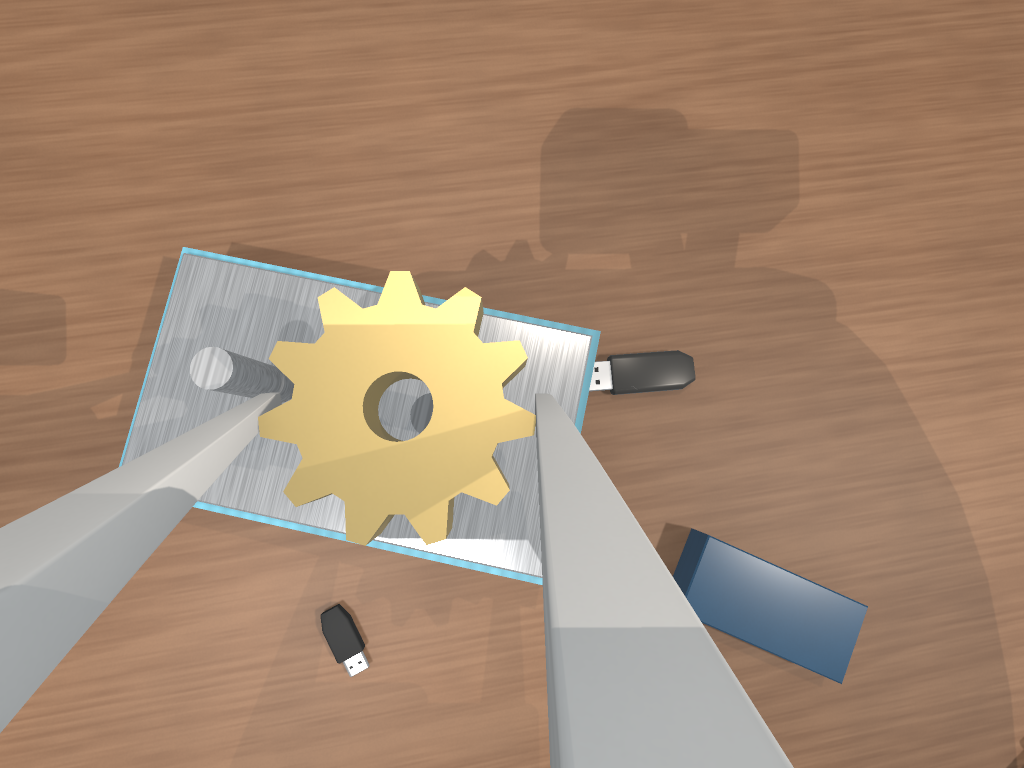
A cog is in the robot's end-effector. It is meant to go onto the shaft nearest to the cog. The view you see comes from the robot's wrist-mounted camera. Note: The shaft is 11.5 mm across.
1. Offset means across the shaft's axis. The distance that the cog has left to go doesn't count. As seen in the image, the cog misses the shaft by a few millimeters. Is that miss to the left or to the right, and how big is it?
To the left, 2.3 mm
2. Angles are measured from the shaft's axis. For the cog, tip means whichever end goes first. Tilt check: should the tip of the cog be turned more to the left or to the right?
right
